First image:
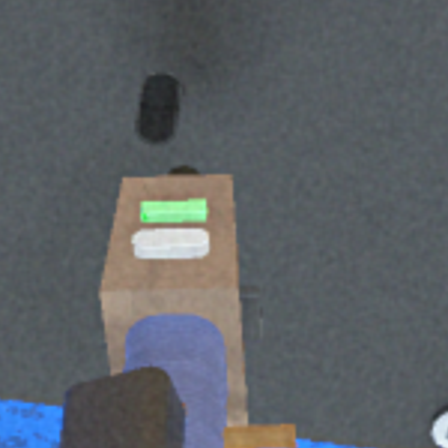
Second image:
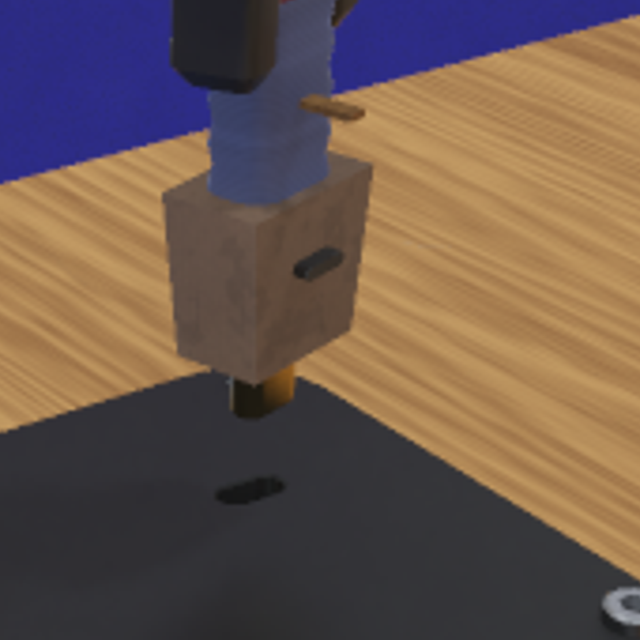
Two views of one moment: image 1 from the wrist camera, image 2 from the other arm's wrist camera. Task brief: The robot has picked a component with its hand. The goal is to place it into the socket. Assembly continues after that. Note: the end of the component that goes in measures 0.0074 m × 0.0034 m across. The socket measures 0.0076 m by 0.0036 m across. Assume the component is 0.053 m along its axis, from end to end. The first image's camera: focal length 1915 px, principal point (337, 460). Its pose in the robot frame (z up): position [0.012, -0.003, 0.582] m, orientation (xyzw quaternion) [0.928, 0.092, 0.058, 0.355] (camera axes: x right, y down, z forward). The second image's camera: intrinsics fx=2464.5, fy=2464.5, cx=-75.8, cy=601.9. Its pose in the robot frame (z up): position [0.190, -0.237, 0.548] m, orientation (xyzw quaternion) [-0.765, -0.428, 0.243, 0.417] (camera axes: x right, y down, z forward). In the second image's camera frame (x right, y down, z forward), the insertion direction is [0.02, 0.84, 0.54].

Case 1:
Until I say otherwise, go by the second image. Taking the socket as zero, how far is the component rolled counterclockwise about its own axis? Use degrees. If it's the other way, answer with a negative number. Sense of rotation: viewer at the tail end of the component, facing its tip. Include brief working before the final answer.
Across its tip, its midline runs from (249, 399) to (277, 410)
Matched to the socket, that would run from (252, 397) to (274, 411)
So it's rolled about 13° counterclockwise
=> 13
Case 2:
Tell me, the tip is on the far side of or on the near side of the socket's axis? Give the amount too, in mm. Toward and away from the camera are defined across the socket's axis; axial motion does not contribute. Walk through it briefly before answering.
The second image: tip at (263, 404), socket at (250, 489)
The first image: tip at (186, 197), socket at (159, 109)
Let g be the gap along the axis, d the offset away from the second image's camera, and s the offset to the right in the second image
s ≈ 0.7 mm
In the second image it looks 8.2 mm out along the axis: 0.87 g + 0.49 d = 8.2
In the first image it looks 7.6 mm out along the axis: 0.53 g - 0.61 d - 0.59 s = 7.6
Solving: g = 11.3 mm, d = -3.3 mm
=> near side, 3.3 mm
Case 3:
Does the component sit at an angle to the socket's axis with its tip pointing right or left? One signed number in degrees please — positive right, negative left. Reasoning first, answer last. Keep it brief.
Tip at (263, 404)
30 mm back along its center line: (270, 109)
If it were straight, that would be at (282, 107)
The difference has a component of 12.5 px left
At about 11.25 px/mm, that's 12.5 / 11.25 = 1.1 mm
Its tail end leans asin(1.1 / 30) = 2° that way, so its tip points right
=> 2
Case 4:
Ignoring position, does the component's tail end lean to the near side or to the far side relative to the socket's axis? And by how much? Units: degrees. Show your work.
If it were straight, the component would be seen about 62° from end-on
It's seen about 61° from end-on
Its tail end leans 62 - 61 = 1° to the near side, so its tip points to the far side
=> near side, 1°
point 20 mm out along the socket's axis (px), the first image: (153, 233)
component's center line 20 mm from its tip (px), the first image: (178, 342)
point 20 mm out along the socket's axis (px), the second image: (262, 307)
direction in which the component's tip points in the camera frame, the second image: [0.05, 0.84, 0.55]
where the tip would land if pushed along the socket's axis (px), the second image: (256, 506)
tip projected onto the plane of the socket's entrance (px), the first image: (188, 129)
